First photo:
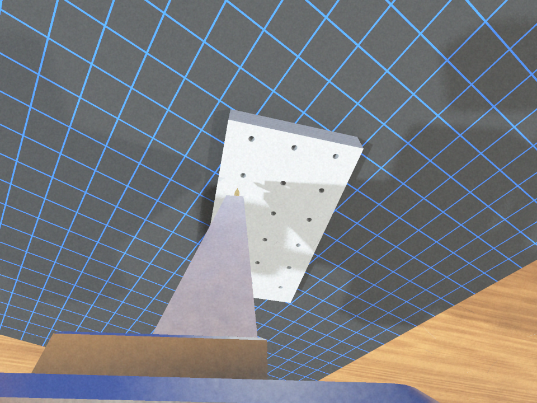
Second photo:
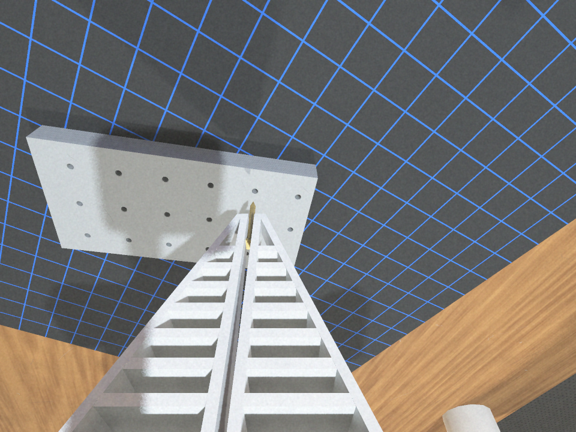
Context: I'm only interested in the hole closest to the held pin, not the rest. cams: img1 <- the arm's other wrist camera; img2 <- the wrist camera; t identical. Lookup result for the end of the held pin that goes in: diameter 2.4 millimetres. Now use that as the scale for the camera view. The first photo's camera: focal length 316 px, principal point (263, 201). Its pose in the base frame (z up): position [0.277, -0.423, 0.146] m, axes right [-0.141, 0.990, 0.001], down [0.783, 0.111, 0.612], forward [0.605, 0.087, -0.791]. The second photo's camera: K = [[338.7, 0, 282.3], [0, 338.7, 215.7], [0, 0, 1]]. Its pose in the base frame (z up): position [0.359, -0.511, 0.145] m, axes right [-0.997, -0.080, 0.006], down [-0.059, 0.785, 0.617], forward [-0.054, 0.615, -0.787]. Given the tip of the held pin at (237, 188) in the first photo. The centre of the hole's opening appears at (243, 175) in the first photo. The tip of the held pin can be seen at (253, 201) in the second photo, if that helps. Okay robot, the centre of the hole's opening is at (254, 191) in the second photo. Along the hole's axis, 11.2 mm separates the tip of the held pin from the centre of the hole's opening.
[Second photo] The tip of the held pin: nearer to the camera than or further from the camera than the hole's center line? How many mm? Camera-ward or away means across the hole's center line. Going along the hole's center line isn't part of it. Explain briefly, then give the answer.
The second photo: leading end at (253, 201), hole at (254, 191)
The first photo: leading end at (237, 188), hole at (243, 175)
Let g be the gap along the axis, d the offset away from the second photo's camera, and s the offset to the right in the second photo
s ≈ -0.2 mm
In the second photo it looks 4.6 mm out along the axis: 0.56 g + 0.83 d = 4.6
In the first photo it looks -2.1 mm across the axis (right is positive): 1.0 d + 0.08 s = -2.1
Solving: g = 11.3 mm, d = -2.1 mm
=> nearer, 2.1 mm
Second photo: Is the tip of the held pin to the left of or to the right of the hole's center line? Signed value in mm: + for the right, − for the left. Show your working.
Leading end at (253, 201), hole at (254, 191)
Gap along the axis ≈ 11.2 mm
Pushed straight in, it lands at (254, 187)
Its miss has a component of 0.5 px to the left
Scale that way ≈ 2.14 px/mm
Offset = 0.5 / 2.14 = 0.2 mm
=> -0.2
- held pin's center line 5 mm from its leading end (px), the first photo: (236, 194)
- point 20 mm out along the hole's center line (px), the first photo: (241, 200)
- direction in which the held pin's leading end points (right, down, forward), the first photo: [0.00, -0.60, 0.80]
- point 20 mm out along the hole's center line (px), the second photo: (252, 217)
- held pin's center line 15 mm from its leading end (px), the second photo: (251, 223)
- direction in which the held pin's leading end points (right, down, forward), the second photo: [-0.02, -0.62, 0.79]
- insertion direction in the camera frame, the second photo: [-0.01, -0.62, 0.79]
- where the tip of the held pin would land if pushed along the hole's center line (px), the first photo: (238, 175)
